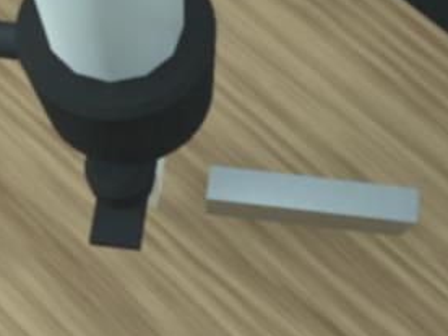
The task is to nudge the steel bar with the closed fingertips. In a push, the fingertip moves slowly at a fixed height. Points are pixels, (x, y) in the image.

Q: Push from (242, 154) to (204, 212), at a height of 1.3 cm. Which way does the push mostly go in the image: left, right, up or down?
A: down

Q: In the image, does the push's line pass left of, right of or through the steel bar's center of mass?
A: Left of it

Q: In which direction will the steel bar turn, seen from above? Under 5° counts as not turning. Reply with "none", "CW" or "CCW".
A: CCW
